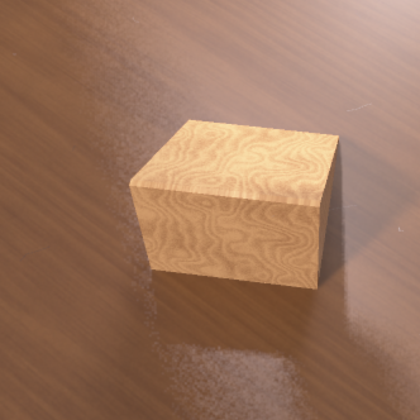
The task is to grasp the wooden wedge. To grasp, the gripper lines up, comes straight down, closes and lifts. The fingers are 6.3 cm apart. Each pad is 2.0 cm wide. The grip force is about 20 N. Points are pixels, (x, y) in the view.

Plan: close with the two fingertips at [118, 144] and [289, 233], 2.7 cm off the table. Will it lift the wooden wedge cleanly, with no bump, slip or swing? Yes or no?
No
